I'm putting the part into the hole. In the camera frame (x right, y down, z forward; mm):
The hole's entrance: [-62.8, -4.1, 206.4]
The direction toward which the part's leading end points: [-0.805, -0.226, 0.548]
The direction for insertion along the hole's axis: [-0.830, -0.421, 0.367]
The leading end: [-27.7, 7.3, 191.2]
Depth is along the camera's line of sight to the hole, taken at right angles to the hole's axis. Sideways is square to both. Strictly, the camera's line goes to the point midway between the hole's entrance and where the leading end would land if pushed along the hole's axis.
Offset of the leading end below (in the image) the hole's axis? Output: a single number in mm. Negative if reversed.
-6
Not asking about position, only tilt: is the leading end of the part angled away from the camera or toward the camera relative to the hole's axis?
away
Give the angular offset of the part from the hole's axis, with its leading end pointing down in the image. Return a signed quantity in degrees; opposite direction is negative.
7.8
